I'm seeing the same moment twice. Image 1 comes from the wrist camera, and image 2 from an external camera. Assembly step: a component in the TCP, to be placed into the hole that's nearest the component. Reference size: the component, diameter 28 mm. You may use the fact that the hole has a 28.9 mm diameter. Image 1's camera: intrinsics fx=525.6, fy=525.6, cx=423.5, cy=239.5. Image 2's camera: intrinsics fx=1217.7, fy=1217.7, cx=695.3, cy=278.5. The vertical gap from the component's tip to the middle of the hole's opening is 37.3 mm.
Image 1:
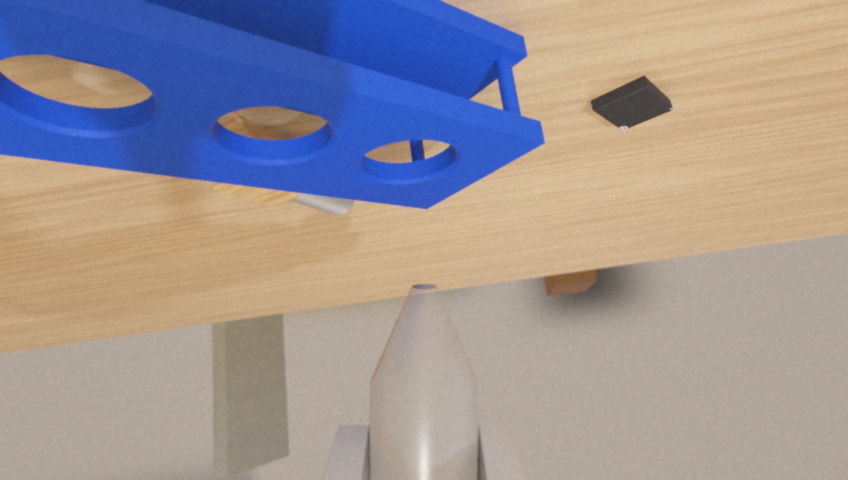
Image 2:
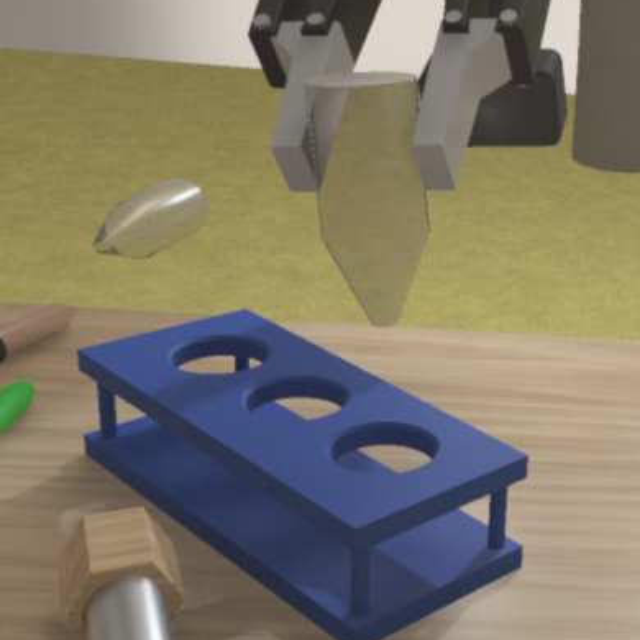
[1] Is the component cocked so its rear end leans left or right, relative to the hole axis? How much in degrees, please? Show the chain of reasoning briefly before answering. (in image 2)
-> Tip at [385, 323]
50 mm back along its center line: [367, 140]
If it were straight, that would be at [387, 142]
The difference has a component of 21.0 px left
At about 4.01 px/mm, that's 21.0 / 4.01 = 5.2 mm
Its rear end leans asin(5.2 / 50) = 6° that way, so its tip points right
So: left, 6°

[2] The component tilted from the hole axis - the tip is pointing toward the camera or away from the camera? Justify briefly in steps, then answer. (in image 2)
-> If it were straight, the component would be seen about 68° from end-on
It's seen about 72° from end-on
Its rear end leans 72 - 68 = 4° away from the camera, so its tip points toward the camera
So: toward

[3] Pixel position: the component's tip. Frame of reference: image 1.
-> [424, 286]

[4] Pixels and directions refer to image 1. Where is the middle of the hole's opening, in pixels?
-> [409, 164]

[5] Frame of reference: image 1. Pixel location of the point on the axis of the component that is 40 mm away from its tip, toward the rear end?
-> [424, 440]

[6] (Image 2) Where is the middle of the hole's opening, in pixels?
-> [383, 446]

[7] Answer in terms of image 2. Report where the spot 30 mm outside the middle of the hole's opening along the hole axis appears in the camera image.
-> [384, 348]

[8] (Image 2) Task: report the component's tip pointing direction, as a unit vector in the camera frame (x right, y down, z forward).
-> [0.02, 0.96, 0.29]

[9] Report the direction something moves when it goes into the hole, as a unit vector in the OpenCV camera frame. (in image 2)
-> [-0.10, 0.94, 0.33]

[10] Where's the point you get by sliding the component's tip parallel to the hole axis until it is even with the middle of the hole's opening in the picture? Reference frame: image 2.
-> [383, 446]

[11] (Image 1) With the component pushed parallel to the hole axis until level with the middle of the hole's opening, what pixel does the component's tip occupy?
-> [408, 163]
